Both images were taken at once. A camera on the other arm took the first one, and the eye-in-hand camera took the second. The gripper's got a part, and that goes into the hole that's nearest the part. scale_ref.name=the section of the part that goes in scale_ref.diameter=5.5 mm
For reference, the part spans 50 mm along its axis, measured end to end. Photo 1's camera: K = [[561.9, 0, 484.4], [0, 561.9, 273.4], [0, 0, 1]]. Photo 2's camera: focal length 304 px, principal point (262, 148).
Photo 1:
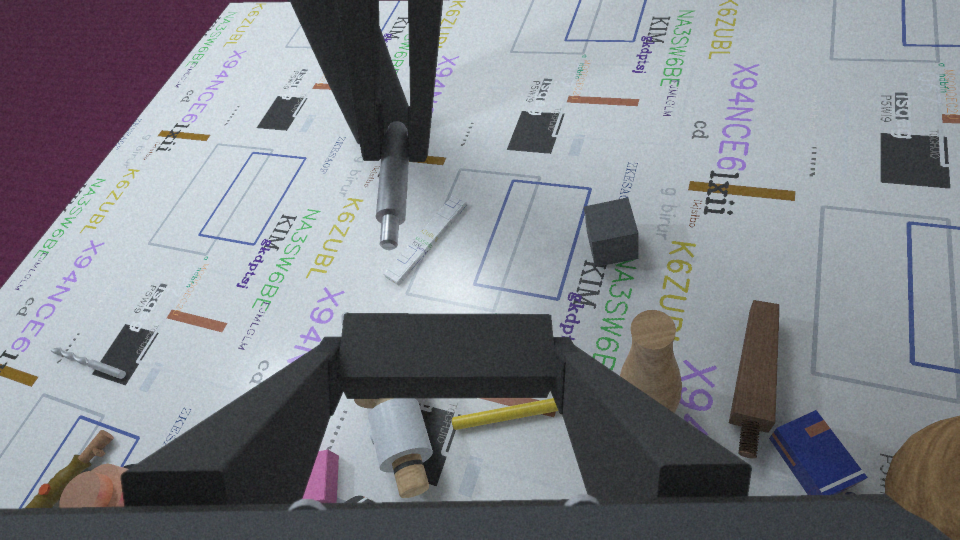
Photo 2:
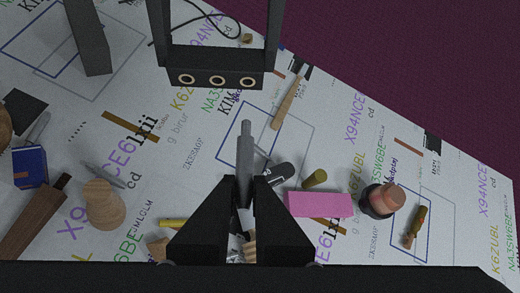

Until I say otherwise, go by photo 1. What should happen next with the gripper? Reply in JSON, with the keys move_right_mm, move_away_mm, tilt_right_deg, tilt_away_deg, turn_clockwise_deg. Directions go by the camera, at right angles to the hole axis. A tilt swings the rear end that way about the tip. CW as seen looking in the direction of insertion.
{"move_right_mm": 0.0, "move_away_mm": 0.0, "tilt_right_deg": 0, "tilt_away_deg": 0, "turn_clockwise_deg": 0}
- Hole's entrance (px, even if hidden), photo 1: (382, 325)
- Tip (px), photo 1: (388, 246)
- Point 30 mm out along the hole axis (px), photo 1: (389, 237)
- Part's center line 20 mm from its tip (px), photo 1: (392, 194)
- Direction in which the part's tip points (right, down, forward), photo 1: [0.02, 0.86, -0.51]
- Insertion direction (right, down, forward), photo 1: [0.02, 0.86, -0.51]
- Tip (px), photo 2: (246, 120)
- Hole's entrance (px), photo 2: (247, 82)
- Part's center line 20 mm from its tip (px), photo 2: (245, 153)
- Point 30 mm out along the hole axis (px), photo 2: (246, 126)
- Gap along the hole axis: 26 mm
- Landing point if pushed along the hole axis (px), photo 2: (247, 82)
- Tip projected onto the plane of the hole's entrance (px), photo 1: (382, 325)
